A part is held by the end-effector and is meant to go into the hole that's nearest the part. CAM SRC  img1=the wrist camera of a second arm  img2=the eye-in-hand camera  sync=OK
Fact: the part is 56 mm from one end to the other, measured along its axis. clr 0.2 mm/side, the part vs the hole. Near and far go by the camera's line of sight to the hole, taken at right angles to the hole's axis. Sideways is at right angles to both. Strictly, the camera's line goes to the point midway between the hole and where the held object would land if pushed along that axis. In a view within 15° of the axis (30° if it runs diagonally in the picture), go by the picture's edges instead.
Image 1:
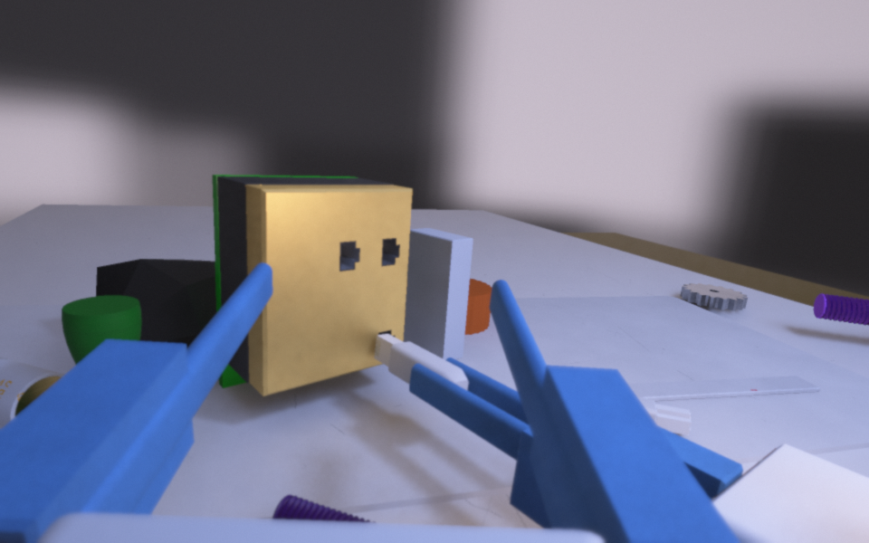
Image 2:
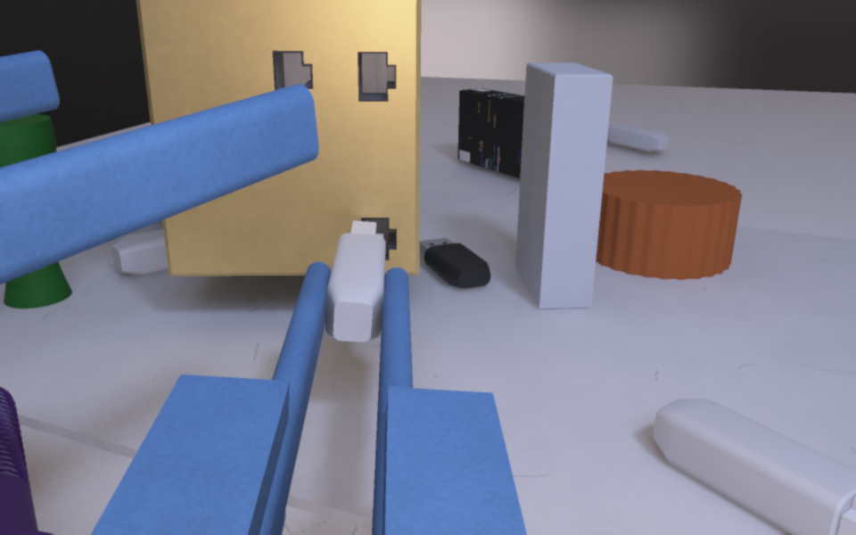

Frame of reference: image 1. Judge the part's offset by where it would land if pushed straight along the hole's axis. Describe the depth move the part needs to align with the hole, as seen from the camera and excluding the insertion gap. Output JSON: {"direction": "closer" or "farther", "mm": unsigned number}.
{"direction": "farther", "mm": 2.8}
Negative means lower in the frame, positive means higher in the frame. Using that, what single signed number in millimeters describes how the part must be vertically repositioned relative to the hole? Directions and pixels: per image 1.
+1.7 mm
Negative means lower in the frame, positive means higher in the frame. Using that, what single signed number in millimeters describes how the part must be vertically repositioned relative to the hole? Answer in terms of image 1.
+1.7 mm
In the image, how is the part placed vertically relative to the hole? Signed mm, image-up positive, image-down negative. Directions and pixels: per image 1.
-1.7 mm
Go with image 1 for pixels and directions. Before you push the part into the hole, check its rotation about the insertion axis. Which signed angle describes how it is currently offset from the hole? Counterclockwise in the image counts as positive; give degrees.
-5°
